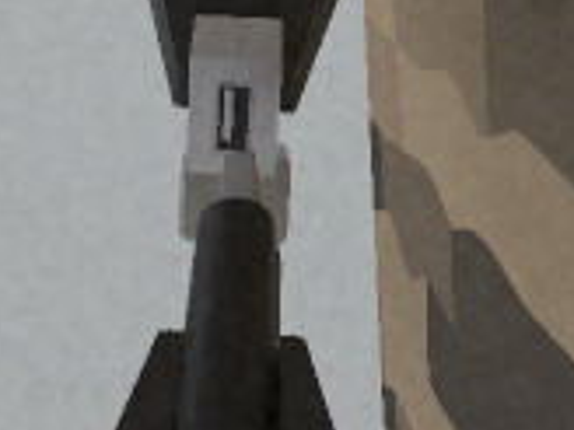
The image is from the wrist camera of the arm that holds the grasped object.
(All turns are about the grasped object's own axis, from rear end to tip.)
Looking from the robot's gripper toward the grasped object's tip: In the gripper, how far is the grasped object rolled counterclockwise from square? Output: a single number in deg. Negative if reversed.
11
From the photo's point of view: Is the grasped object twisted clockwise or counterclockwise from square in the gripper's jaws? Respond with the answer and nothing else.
counterclockwise
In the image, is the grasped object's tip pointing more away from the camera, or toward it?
away
